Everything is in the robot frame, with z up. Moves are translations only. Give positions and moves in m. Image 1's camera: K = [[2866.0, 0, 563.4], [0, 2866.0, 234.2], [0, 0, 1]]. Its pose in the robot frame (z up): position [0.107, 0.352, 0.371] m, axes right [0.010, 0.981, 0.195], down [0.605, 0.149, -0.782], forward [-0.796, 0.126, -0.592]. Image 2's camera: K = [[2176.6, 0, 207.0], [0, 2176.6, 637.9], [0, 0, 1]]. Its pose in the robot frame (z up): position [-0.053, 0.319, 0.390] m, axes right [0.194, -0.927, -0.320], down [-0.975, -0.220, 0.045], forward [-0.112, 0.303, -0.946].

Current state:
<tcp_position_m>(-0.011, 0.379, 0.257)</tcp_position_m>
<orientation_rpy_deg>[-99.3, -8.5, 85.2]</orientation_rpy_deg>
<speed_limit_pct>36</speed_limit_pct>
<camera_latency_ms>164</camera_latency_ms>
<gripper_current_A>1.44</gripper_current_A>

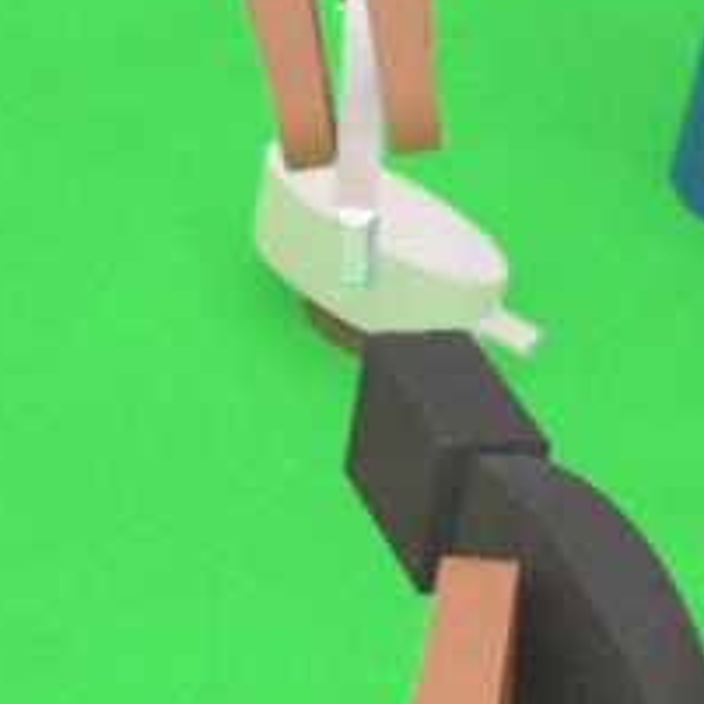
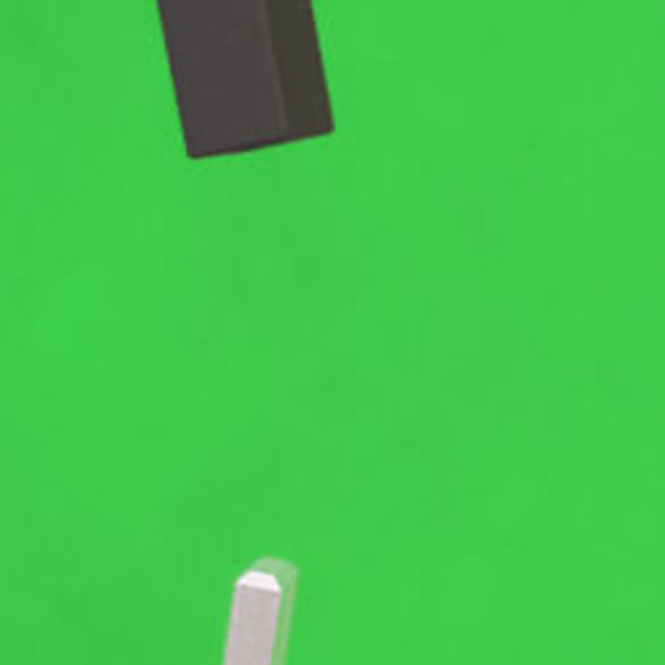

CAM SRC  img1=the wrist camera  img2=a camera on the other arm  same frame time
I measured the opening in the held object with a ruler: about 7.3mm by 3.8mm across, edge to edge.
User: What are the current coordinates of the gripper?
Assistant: (-0.011, 0.379, 0.257)

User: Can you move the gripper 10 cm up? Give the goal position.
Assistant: (-0.011, 0.379, 0.357)
